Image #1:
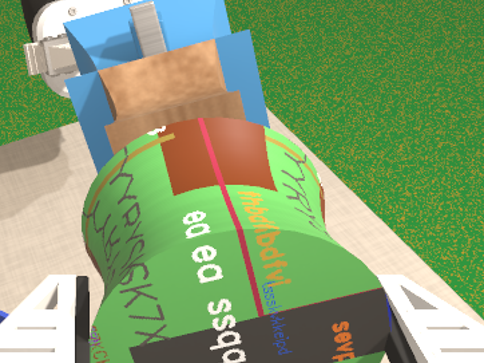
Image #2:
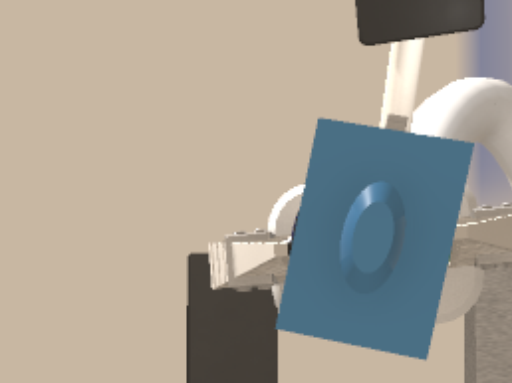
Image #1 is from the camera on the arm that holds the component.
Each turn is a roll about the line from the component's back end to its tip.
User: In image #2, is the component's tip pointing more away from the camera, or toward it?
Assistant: toward

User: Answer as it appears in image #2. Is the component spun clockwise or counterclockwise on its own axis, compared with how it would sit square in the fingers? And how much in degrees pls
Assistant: clockwise, 16.5°

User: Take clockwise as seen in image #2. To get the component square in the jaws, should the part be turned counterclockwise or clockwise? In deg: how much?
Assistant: counterclockwise, 16.5°

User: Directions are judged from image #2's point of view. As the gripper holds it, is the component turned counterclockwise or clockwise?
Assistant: clockwise
